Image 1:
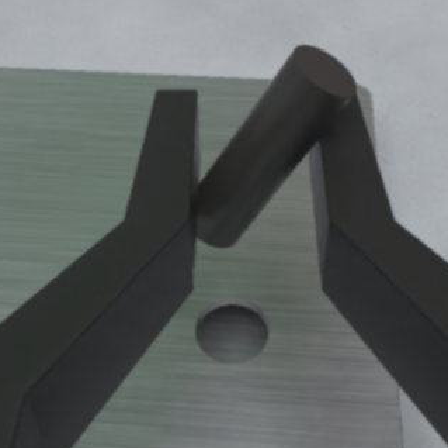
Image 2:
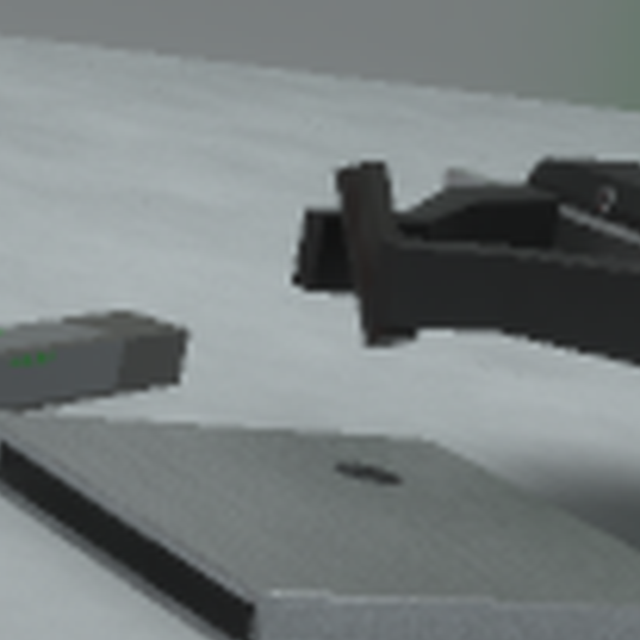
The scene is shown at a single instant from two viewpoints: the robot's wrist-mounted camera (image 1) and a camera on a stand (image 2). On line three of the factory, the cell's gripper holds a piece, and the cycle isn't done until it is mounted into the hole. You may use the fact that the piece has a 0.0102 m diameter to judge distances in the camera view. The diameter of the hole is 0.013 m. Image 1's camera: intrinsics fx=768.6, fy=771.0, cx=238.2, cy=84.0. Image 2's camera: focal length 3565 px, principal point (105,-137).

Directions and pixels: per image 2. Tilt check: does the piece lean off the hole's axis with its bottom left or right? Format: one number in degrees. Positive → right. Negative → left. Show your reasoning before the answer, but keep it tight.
Bottom at (391,342)
30 mm back along its center line: (363,183)
If it were straight, that would be at (423,182)
The difference has a component of 59.6 px left
At about 5.46 px/mm, that's 59.6 / 5.46 = 10.9 mm
Its upper end leans asin(10.9 / 30) = 21° that way, so its bottom points right
Answer: 21

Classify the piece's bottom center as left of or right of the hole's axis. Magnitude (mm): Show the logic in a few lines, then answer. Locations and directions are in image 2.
Bottom at (391,342), hole at (367,473)
Gap along the axis ≈ 25.7 mm
Pushed straight in, it lands at (364,478)
Its miss has a component of 2.2 px left
Scale that way ≈ 5.46 px/mm
Offset = 2.2 / 5.46 = 0.4 mm
Answer: Left, 0.4 mm

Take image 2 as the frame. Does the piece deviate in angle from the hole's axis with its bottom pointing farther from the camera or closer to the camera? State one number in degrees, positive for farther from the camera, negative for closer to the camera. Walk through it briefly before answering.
If it were straight, the piece would be seen about 79° from end-on
It's seen about 99° from end-on
Its upper end leans 99 - 79 = 20° farther from the camera, so its bottom points closer to the camera
Answer: -20

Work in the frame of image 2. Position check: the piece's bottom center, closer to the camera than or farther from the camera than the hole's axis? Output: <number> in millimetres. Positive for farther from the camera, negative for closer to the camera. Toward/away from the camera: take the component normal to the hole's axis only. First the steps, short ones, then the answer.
Image 2: bottom at (391,342), hole at (367,473)
Image 1: bottom at (211,221), hole at (232,329)
Let g be the gap along the axis, d the offset away from image 2's camera, and s the offset to the right in image 2
s ≈ -0.4 mm
In image 2 it looks 24.2 mm out along the axis: 0.98 g + 0.22 d = 24.2
In image 1 it looks -3.0 mm across the axis (right is positive): 0.77 d - 0.64 s = -3.0
Solving: g = 25.6 mm, d = -4.2 mm
Answer: -4.2

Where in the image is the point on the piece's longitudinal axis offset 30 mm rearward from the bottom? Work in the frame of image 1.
(314,85)

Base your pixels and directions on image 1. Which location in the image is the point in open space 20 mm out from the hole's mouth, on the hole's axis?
(231,259)

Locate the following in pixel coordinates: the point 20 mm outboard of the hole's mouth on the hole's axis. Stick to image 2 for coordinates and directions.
(388,368)

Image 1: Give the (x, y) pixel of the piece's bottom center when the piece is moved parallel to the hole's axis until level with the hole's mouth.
(215,314)

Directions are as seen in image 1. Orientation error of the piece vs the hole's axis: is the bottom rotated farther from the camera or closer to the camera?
Closer

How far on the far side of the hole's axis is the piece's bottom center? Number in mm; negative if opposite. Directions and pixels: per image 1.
3.1
